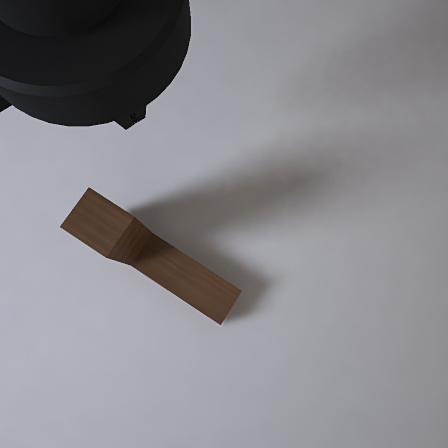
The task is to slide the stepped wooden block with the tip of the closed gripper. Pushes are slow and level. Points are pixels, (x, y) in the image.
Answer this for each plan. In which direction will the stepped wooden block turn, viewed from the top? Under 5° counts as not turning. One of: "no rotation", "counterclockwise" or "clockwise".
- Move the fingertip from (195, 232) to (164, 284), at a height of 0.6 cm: clockwise
